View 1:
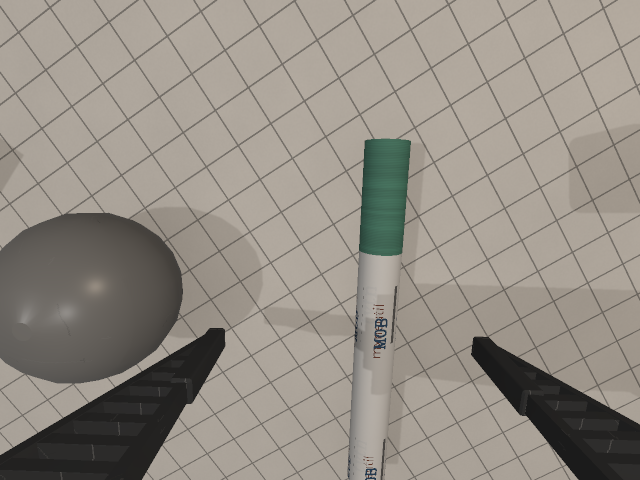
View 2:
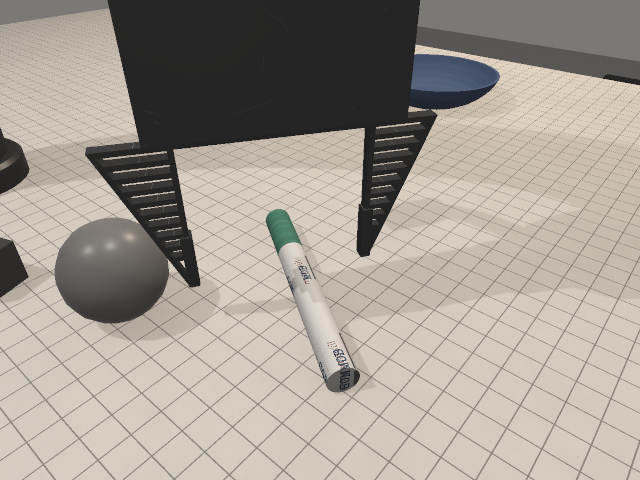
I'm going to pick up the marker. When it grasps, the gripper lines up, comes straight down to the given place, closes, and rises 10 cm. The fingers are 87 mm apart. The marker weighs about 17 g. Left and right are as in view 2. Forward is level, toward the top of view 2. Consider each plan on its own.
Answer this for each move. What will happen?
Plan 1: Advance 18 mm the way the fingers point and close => It's held firmly, and lifts cleanly.
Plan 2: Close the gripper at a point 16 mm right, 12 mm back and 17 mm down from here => It's held firmly, and lifts cleanly.
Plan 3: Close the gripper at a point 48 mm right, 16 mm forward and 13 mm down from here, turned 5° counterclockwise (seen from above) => A finger hits the marker on the way in.
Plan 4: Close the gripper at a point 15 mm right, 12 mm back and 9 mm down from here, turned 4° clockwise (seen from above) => It slips out of the fingers as they lift.
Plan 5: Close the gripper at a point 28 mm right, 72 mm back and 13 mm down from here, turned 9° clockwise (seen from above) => The fingers miss it, and close on air.
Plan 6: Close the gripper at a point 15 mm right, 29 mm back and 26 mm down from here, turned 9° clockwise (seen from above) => A finger hits the table on the way in.
